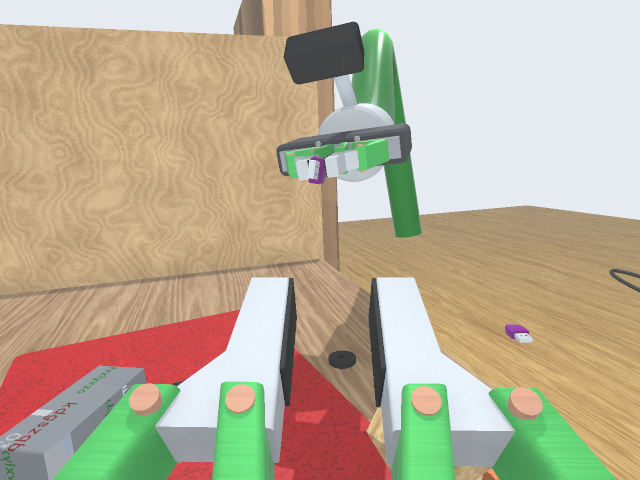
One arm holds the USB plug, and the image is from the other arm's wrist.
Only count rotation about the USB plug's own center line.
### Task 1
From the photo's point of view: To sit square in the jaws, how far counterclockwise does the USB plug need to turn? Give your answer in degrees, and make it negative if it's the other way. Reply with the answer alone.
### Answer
14
